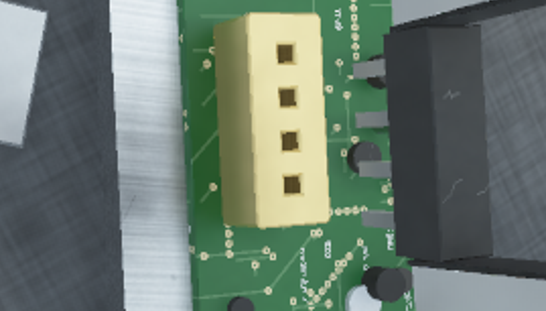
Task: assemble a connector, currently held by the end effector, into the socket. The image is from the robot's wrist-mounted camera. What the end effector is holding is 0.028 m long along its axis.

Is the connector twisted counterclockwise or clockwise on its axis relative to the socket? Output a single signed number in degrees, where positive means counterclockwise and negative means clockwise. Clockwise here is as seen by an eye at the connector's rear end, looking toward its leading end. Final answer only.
1
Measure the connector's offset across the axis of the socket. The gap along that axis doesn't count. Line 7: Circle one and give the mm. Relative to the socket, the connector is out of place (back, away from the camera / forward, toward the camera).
Back, away from the camera, 1 mm
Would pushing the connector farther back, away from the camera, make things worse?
Yes
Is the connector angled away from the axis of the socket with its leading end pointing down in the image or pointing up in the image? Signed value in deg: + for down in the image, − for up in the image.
-1
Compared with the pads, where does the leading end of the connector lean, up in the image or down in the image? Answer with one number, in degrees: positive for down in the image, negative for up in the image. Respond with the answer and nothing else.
-2
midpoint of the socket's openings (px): [289, 119]
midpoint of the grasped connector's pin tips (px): [363, 144]
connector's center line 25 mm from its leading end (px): [449, 142]
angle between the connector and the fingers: 2°
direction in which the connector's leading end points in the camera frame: [-0.44, -0.01, 0.90]
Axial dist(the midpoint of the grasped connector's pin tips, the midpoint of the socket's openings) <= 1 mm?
no
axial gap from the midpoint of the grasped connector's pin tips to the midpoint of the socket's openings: 25 mm
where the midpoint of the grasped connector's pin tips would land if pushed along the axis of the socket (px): [297, 148]
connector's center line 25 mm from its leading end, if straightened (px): [449, 138]
